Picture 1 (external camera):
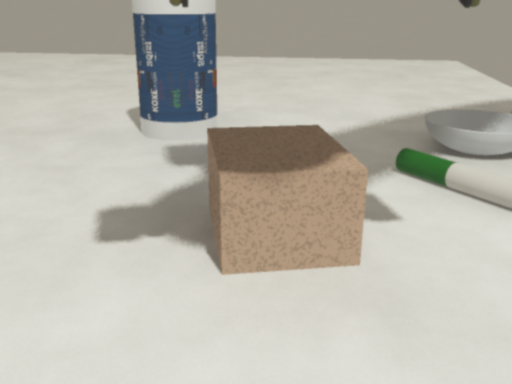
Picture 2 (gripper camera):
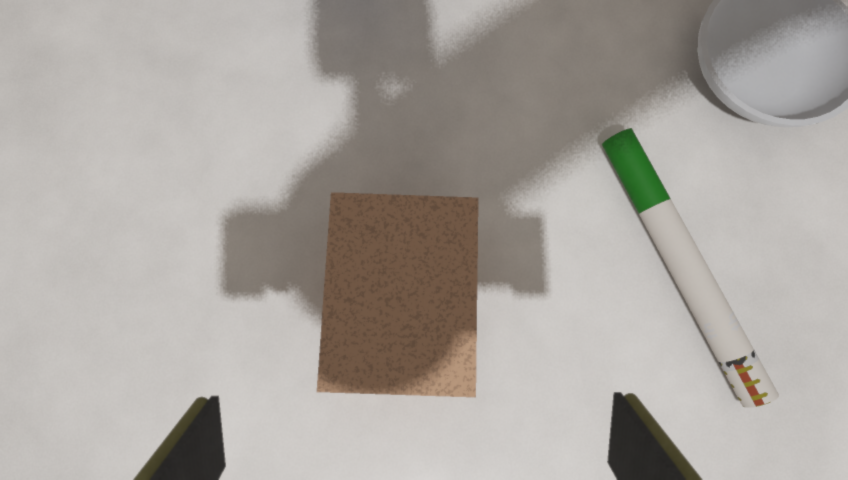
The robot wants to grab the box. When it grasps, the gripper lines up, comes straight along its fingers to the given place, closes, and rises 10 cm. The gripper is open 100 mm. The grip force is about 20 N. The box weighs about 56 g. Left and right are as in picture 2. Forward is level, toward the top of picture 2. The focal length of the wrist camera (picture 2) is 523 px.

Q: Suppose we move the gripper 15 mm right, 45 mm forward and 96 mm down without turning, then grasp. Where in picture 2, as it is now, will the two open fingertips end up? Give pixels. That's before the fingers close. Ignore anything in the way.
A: (340, 295) and (559, 294)

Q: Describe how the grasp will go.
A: A finger hits the box on the way in.

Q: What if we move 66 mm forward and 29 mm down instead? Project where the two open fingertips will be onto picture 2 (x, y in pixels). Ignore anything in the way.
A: (270, 211) and (564, 210)

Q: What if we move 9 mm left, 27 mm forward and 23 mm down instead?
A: (226, 326) and (547, 324)

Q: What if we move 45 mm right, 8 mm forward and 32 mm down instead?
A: (401, 388) and (709, 386)

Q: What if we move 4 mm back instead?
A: (221, 448) and (610, 445)
